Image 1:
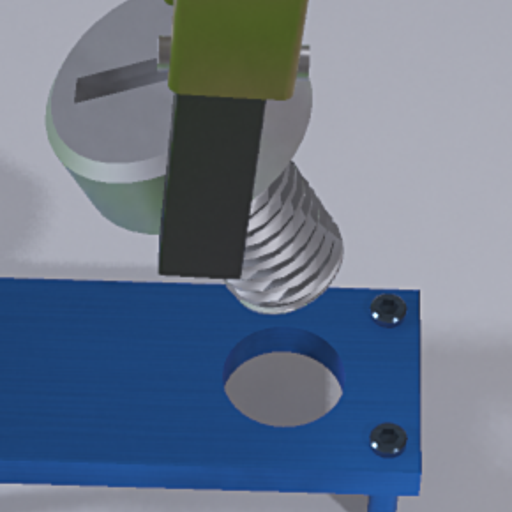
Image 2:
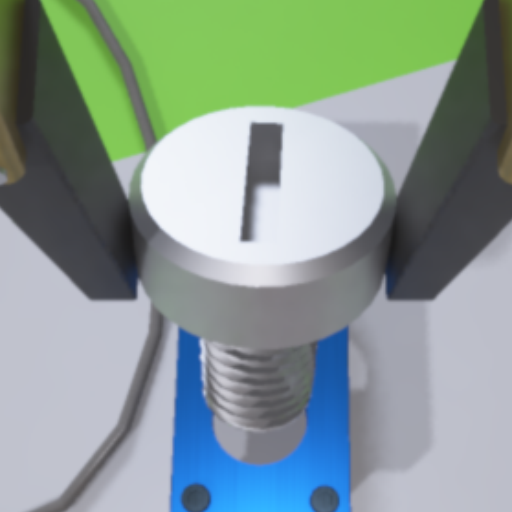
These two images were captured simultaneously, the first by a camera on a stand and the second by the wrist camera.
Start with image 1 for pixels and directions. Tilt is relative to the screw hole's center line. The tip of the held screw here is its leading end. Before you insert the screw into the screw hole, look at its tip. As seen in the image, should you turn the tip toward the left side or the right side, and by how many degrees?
The left side, 25 degrees
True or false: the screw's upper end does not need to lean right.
false
